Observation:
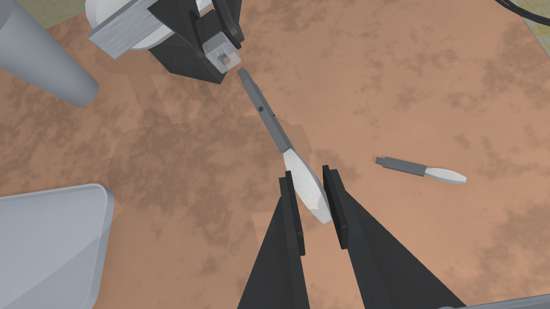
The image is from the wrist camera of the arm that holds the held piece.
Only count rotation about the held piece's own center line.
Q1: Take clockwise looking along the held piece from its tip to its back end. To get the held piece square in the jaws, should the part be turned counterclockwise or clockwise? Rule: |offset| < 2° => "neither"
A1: counterclockwise

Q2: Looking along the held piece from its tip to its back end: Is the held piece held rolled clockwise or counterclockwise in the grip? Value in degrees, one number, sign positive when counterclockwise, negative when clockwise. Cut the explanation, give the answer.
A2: -22

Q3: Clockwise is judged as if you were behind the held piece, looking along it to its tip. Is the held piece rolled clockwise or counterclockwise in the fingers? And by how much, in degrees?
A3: 22° counterclockwise

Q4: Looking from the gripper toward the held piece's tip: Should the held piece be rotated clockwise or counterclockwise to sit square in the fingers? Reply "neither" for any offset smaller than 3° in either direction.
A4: clockwise
